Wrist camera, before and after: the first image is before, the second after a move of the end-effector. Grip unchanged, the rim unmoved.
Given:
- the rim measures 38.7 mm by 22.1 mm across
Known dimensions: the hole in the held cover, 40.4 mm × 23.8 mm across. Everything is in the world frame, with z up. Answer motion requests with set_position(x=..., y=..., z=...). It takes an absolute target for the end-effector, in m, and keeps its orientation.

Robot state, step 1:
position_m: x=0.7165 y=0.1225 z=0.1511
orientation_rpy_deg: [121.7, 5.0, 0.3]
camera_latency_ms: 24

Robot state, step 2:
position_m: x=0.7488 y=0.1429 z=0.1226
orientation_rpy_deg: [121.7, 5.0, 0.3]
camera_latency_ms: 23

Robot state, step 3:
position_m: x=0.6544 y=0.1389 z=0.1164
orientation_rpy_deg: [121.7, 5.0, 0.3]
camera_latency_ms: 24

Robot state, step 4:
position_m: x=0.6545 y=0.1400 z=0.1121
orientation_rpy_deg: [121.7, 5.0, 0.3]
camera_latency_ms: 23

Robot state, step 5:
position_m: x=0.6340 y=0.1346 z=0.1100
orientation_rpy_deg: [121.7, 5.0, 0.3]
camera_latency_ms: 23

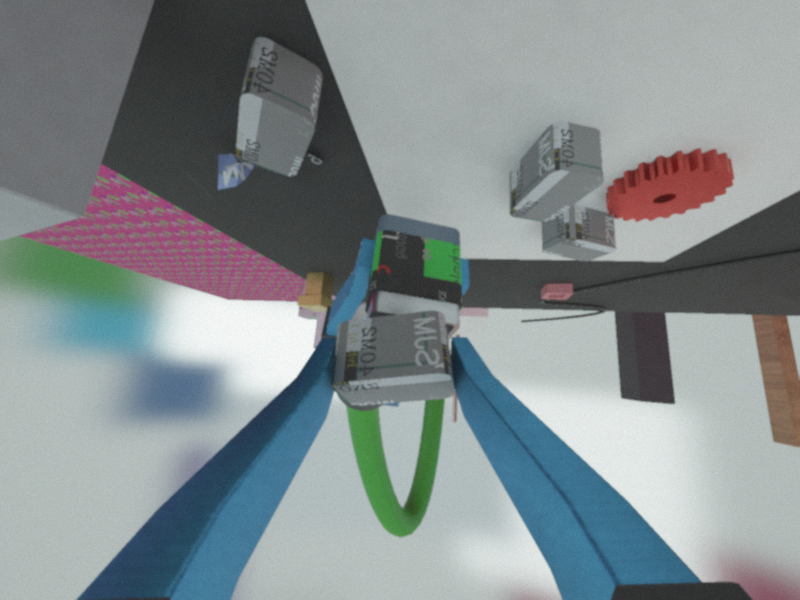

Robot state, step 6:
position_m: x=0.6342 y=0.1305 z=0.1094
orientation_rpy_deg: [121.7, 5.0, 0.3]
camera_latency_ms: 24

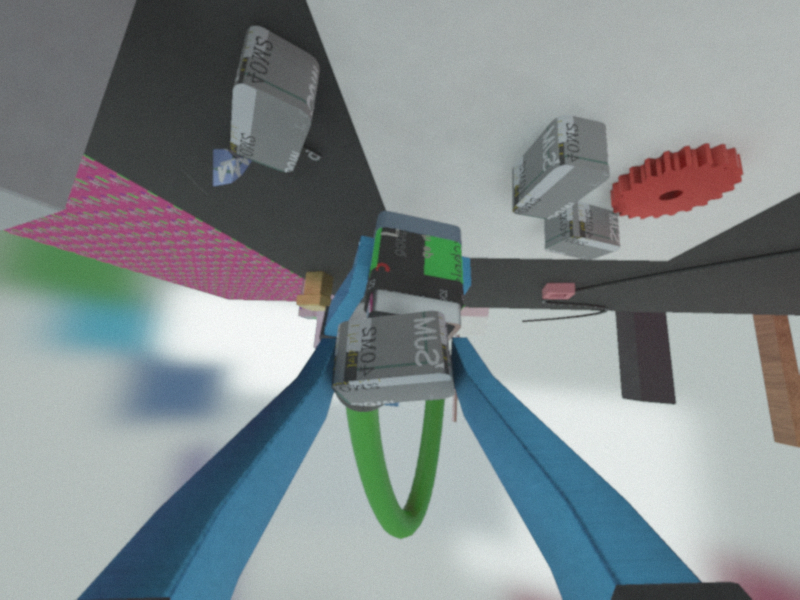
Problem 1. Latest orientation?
[121.7, 5.0, 0.3]
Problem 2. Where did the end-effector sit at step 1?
x=0.7165 y=0.1225 z=0.1511
